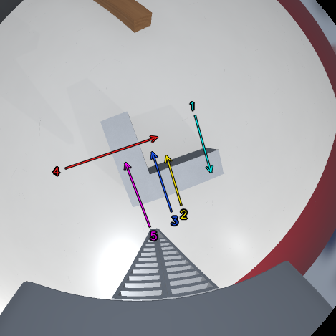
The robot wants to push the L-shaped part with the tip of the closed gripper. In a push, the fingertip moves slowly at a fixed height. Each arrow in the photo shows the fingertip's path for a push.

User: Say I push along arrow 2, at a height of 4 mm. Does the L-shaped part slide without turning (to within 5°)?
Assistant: No
